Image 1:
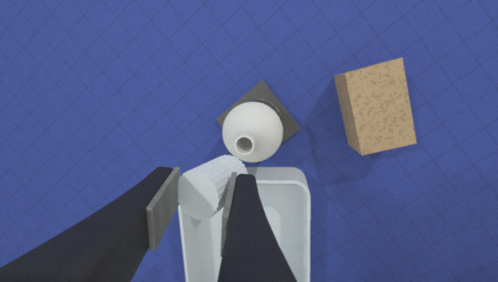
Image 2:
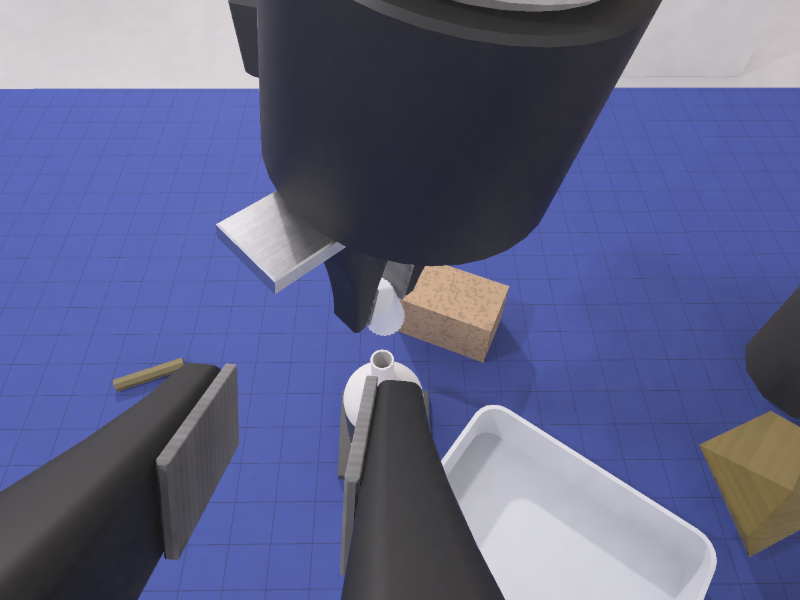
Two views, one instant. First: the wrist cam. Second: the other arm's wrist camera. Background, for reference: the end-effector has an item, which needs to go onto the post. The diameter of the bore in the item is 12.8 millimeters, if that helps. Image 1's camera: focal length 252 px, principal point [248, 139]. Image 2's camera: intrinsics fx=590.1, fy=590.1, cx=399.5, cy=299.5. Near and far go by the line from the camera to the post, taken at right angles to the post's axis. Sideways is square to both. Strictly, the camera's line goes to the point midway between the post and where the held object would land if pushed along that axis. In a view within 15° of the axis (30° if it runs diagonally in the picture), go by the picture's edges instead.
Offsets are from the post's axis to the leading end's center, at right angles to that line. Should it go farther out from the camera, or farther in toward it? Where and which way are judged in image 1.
Farther in toward the camera, 3.0 mm.
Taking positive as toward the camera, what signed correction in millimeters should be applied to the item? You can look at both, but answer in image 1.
+3.0 mm
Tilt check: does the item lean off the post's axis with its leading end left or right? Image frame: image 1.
Right
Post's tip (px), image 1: [244, 145]
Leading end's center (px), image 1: [229, 175]
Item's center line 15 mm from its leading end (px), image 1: [209, 187]
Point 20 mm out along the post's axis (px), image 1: [238, 154]
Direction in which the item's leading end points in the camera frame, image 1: [0.40, -0.17, 0.90]
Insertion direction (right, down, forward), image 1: [0.13, -0.20, 0.97]
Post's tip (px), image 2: [382, 359]
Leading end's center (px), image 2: [385, 317]
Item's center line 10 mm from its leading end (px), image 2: [380, 308]
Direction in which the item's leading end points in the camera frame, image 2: [0.19, 0.39, 0.90]
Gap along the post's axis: 39.8 mm
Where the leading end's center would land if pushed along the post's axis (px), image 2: [386, 363]
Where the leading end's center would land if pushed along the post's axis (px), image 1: [243, 150]
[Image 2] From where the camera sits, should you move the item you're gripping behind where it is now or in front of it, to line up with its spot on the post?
Behind
